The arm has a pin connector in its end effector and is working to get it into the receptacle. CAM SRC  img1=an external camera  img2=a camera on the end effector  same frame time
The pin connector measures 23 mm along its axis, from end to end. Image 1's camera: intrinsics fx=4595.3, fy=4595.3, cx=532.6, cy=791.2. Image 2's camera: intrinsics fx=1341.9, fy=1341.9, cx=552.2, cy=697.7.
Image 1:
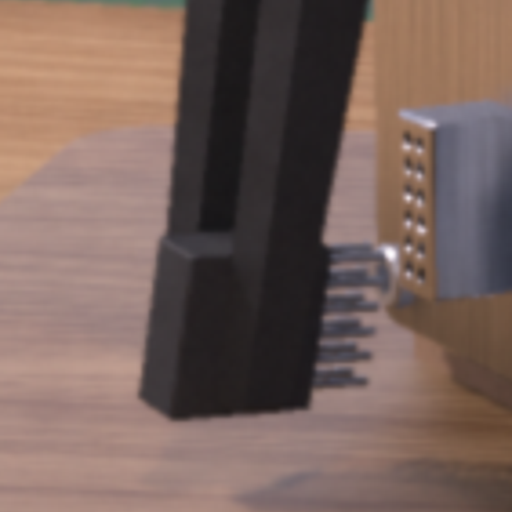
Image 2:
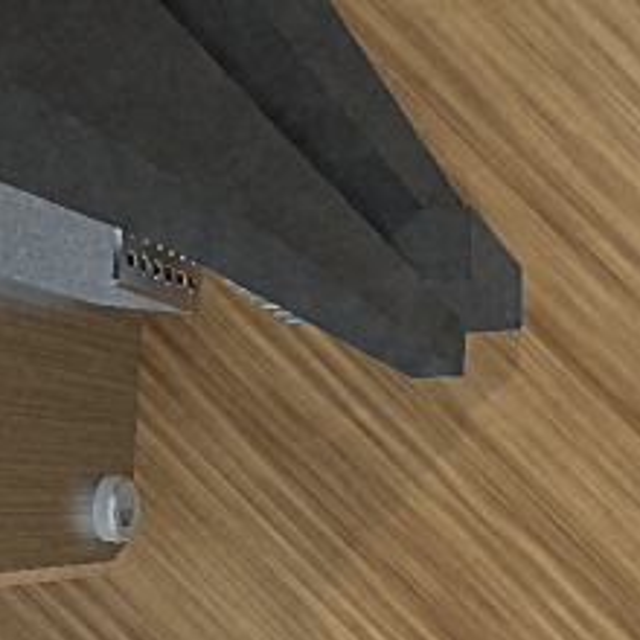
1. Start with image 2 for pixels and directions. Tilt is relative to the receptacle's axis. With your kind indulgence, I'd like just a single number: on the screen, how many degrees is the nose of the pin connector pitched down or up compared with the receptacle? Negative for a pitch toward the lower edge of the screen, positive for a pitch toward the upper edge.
-8°
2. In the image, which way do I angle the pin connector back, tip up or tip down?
Tip up
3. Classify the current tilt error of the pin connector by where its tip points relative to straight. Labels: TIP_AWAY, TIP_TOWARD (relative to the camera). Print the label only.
TIP_AWAY
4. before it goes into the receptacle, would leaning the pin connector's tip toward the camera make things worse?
no
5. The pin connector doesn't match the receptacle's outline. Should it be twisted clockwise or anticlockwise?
anticlockwise
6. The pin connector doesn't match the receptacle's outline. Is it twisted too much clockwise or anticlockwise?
clockwise
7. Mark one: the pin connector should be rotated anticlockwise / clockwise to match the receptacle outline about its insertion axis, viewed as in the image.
anticlockwise
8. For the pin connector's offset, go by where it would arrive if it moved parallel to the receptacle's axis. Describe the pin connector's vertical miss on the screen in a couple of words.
Too far down
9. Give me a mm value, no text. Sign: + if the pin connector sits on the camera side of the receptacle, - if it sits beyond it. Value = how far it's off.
-9.9
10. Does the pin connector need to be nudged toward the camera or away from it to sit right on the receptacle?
Toward it
